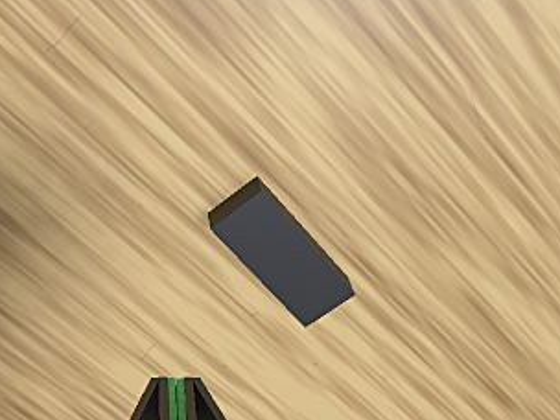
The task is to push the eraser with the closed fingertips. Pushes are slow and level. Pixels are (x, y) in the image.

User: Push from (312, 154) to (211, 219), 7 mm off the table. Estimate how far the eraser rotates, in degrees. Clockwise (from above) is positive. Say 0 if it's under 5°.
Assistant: -38
